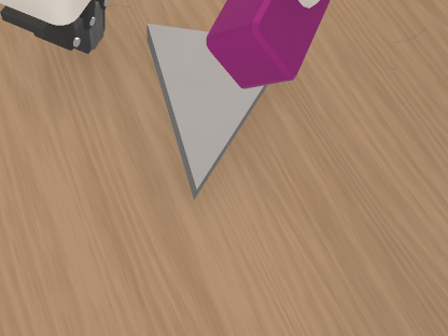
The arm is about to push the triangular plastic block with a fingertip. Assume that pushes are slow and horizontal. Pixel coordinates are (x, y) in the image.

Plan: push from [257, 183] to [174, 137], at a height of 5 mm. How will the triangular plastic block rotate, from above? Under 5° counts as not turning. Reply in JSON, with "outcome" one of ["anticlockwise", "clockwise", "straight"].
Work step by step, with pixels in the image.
In the image, it goes mostly left.
The center of mass is at [210, 86].
The push's line passes below the center of mass.
Pushing left, below the center of mass, turns it clockwise.
Answer: {"outcome": "clockwise"}
